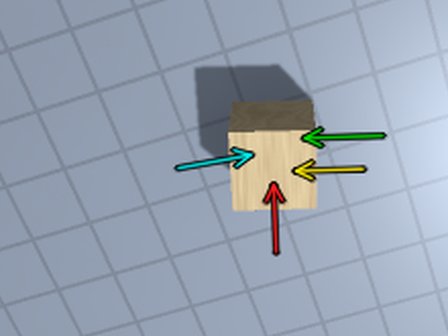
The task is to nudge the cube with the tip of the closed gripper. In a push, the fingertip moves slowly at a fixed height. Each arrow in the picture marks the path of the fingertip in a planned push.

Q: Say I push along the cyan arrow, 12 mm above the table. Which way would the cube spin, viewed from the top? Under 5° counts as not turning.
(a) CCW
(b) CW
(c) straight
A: c
